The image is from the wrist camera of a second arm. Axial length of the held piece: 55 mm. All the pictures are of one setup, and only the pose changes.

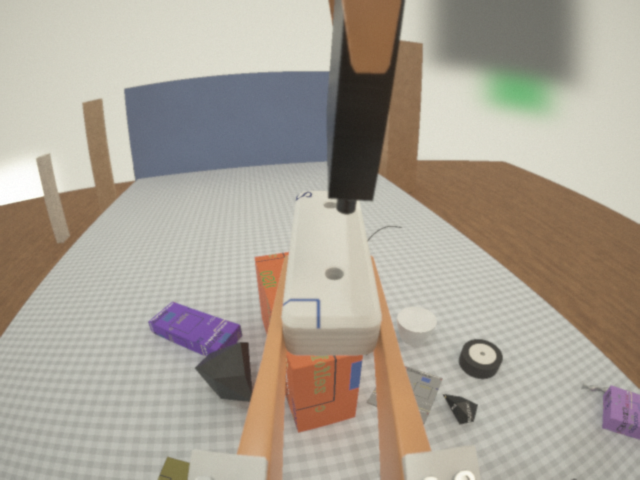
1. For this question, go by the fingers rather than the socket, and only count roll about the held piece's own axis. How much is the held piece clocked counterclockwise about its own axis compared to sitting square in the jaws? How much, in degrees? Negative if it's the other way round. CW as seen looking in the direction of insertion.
0

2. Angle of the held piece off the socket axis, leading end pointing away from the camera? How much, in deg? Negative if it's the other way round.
7

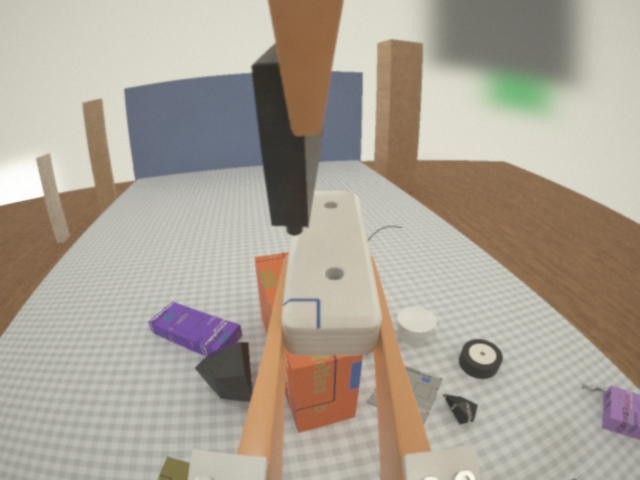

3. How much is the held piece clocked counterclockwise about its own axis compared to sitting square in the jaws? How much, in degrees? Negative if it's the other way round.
-11

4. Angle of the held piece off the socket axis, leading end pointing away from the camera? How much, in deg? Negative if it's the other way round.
9

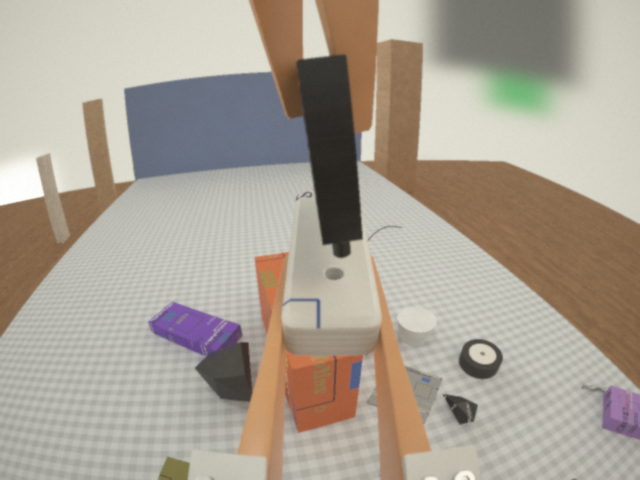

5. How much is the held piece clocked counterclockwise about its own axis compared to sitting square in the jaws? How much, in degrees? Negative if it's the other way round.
-23

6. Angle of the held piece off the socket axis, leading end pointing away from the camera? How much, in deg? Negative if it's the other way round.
-5
